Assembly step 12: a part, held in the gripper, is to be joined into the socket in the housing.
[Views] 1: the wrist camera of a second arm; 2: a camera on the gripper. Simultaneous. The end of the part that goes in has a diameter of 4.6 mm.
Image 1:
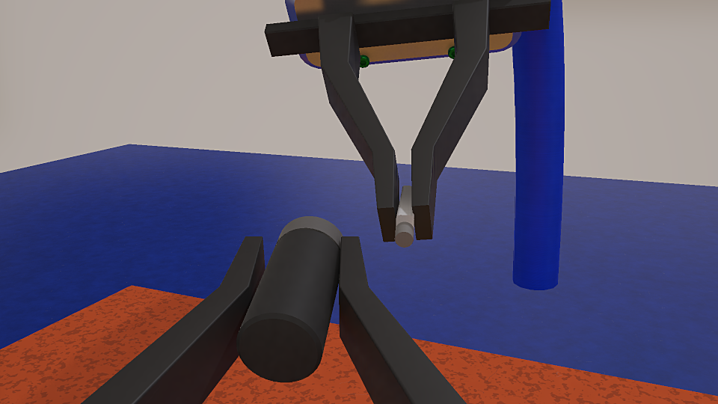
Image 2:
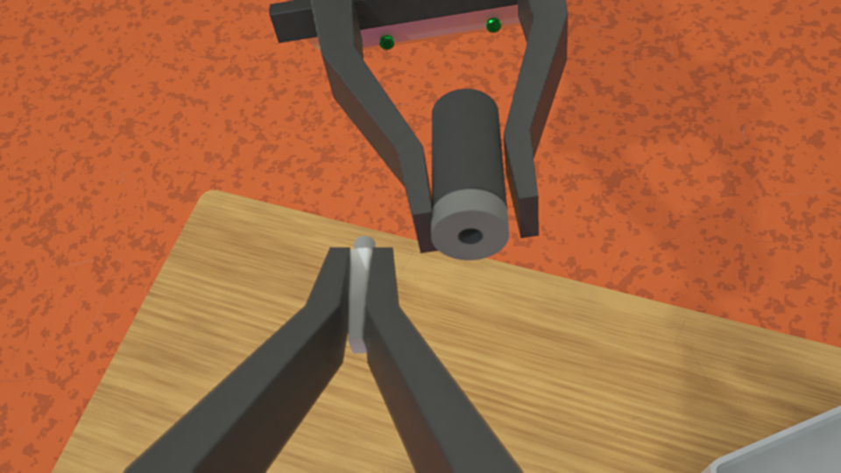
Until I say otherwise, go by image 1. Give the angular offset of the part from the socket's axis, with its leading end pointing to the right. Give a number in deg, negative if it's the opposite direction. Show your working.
Leading end at (404, 239)
20 mm back along its center line: (406, 203)
If it were straight, that would be at (406, 203)
The difference has a component of 0.0 px to the left
At about 3.68 px/mm, that's 0.0 / 3.68 = 0.0 mm
Its rear end leans asin(0.0 / 20) = 0° that way
=> 0
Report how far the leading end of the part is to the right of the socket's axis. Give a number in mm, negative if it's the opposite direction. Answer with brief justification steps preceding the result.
Leading end at (404, 239), socket at (312, 246)
Gap along the axis ≈ 1.4 mm
Pushed straight in, it lands at (403, 242)
Its miss has a component of 89.2 px to the right
Scale that way ≈ 4.09 px/mm
Offset = 89.2 / 4.09 = 21.8 mm
=> +21.8
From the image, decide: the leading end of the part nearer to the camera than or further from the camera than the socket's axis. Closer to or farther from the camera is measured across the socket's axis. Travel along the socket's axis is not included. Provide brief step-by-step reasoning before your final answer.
Image 1: leading end at (404, 239), socket at (312, 246)
Image 2: leading end at (364, 242), socket at (470, 236)
Let g be the gap along the axis, d the offset away from image 1's camera, and s the offset to the right in image 1
s ≈ 21.8 mm
In image 1 it looks 8.3 mm out along the axis: 0.52 g - 0.84 d + 0.11 s = 8.3
In image 2 it looks 0.3 mm out along the axis: 0.77 g + 0.63 d + 0.14 s = 0.3
Solving: g = 1.4 mm, d = -6.1 mm
=> Nearer
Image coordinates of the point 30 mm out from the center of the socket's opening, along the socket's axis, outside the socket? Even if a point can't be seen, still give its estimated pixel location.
(329, 194)
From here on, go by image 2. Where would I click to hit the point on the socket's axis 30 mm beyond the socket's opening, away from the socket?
(475, 357)
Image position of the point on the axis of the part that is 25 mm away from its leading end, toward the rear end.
(357, 342)
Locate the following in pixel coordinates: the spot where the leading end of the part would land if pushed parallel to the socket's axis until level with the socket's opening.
(365, 237)
